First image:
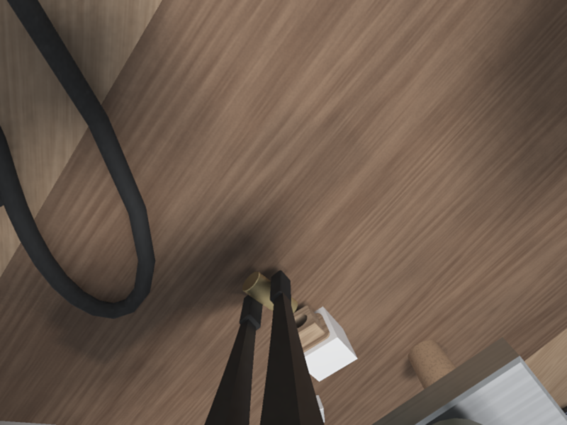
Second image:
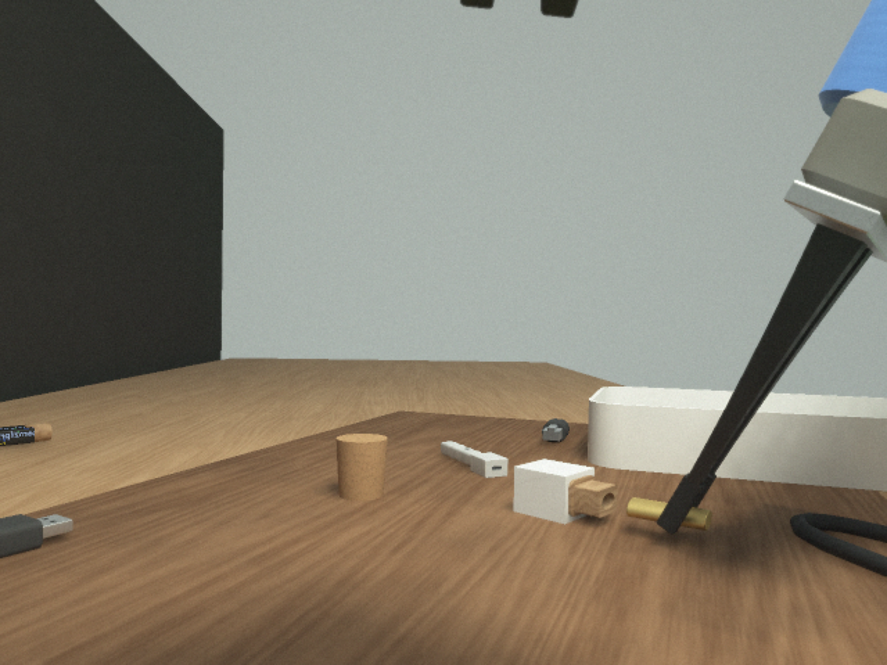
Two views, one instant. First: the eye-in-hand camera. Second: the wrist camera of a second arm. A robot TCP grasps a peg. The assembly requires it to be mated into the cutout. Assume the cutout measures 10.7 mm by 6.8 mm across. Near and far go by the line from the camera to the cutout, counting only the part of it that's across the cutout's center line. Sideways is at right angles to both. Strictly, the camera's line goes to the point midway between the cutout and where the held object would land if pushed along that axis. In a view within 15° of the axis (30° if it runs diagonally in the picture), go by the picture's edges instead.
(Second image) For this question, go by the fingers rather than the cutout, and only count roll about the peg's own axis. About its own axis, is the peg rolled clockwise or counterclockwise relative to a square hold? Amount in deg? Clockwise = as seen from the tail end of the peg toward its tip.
Counterclockwise, 17°
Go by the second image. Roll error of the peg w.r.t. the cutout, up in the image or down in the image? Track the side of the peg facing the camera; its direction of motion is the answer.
Down
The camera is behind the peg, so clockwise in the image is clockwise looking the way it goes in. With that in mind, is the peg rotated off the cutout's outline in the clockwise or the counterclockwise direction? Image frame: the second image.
It's rotated off in the counterclockwise direction.
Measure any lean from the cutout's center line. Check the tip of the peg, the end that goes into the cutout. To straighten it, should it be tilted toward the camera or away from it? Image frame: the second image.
Away from it
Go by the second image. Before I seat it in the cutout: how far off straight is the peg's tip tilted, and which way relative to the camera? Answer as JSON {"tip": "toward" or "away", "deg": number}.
{"tip": "toward", "deg": 6}
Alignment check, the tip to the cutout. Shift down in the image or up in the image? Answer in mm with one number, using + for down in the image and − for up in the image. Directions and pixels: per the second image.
-0.4
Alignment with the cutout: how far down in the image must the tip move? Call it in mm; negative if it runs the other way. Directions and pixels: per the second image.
-0.4
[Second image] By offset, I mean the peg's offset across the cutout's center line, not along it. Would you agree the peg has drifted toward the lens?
Yes
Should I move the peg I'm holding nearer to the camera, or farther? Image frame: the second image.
I should move it farther.
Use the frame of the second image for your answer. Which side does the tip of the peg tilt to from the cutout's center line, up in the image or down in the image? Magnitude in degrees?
Down, 2°
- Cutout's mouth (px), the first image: (297, 321)
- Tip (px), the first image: (290, 309)
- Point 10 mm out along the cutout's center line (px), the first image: (288, 312)
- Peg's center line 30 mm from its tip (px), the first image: (251, 281)
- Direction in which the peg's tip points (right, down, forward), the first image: [0.56, 0.54, 0.62]
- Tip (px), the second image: (630, 506)
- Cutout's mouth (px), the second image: (608, 501)
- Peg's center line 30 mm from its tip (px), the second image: (707, 520)
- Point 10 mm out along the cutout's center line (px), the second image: (630, 505)
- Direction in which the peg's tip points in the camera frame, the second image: [-0.81, -0.02, 0.59]
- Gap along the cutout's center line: 10.8 mm
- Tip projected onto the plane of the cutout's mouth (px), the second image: (606, 501)
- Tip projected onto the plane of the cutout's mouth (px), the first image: (300, 320)
